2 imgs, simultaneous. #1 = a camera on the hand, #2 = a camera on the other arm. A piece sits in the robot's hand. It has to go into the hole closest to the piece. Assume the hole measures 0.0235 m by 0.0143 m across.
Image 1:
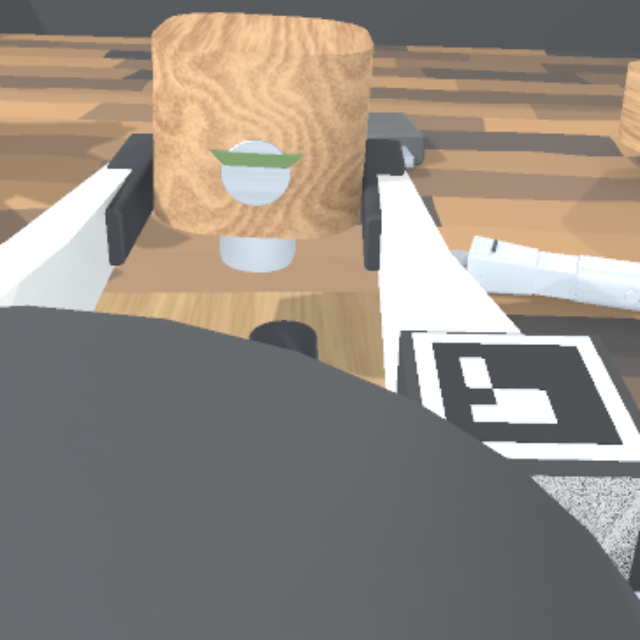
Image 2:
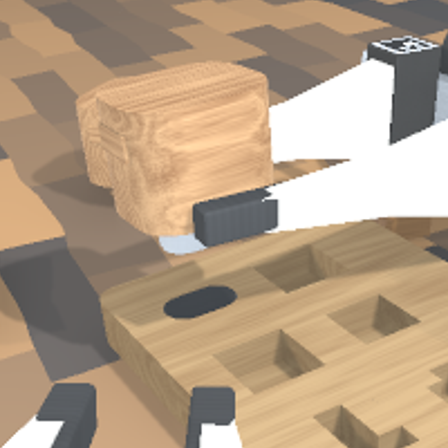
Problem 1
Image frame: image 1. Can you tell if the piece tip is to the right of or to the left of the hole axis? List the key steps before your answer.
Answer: Bottom at (258, 247), hole at (282, 349)
Gap along the axis ≈ 22.6 mm
Pushed straight in, it lands at (260, 349)
Its miss has a component of 22.6 px left
Scale that way ≈ 4.95 px/mm
Offset = 22.6 / 4.95 = 4.6 mm
So: left

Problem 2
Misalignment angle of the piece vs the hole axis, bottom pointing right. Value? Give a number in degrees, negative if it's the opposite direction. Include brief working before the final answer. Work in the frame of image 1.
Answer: Bottom at (258, 247)
30 mm back along its center line: (264, 95)
If it were straight, that would be at (256, 95)
The difference has a component of 7.4 px right
At about 5.55 px/mm, that's 7.4 / 5.55 = 1.3 mm
Its upper end leans asin(1.3 / 30) = 2° that way, so its bottom points left
So: -2

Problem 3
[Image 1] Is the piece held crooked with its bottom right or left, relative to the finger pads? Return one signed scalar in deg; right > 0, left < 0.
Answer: -2

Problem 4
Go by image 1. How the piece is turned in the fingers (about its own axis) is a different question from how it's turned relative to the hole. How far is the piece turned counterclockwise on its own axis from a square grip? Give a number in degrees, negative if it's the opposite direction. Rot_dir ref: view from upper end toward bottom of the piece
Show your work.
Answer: Across its bottom, its midline runs from (224, 245) to (293, 248)
Square in the fingers, that would run from (224, 244) to (293, 249)
So it's rolled about 2° counterclockwise
So: 2
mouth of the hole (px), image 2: (200, 301)
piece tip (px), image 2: (199, 238)
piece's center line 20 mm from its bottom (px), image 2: (191, 169)
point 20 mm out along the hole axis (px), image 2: (193, 241)
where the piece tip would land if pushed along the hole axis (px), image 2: (207, 308)
